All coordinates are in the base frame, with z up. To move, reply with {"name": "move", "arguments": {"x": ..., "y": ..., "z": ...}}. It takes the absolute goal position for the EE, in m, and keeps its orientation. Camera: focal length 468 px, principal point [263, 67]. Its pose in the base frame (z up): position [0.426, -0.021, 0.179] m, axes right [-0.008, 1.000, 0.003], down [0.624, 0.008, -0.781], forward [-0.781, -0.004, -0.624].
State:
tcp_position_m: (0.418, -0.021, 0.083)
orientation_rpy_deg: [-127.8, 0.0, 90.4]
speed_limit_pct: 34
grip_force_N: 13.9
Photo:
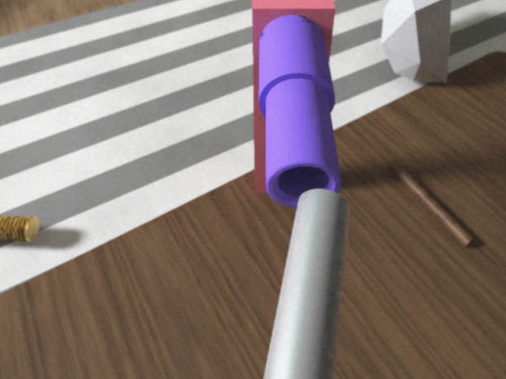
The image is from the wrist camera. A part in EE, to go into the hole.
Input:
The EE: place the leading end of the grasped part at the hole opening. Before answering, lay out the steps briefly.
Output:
Now at (0.418, -0.021, 0.083)
Move by (-0.005, -0.005, 0.000)
x: 0.418 - 0.005 = 0.413
y: -0.021 - 0.005 = -0.026
z: 0.083 + 0.000 = 0.083
So: {"name": "move", "arguments": {"x": 0.413, "y": -0.026, "z": 0.083}}

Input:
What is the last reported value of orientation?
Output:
[-127.8, 0.0, 90.4]
